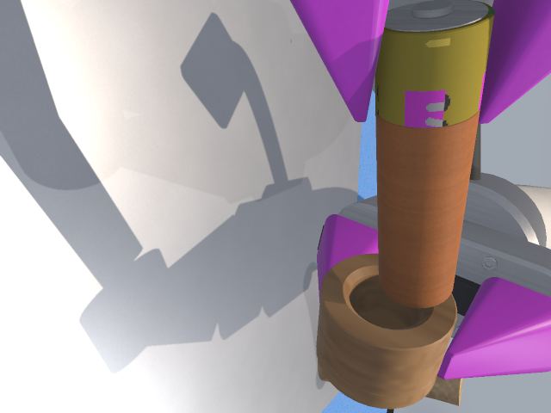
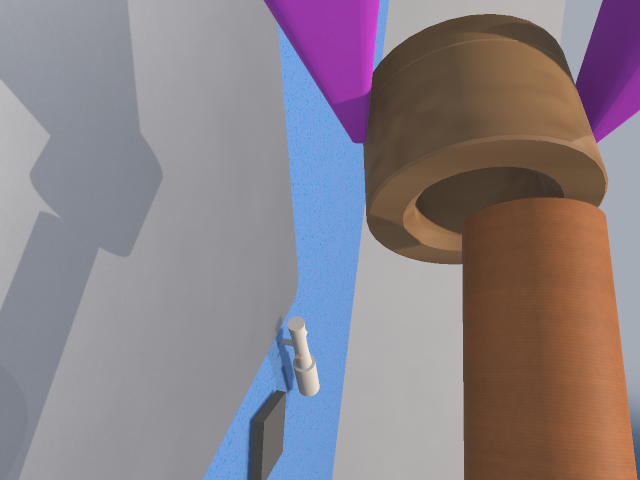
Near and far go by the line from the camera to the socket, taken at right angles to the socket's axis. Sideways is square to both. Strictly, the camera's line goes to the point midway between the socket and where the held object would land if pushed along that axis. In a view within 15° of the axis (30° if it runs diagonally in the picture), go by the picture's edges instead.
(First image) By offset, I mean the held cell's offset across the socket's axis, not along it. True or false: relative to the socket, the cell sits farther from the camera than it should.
True
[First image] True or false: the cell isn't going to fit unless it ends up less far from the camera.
True
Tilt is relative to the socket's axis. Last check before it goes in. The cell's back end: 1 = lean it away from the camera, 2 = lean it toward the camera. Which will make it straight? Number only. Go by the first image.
1
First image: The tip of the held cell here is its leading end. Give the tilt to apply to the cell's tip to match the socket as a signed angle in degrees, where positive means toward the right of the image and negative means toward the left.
-7°
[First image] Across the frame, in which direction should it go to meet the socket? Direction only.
left
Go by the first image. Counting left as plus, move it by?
5.9 mm
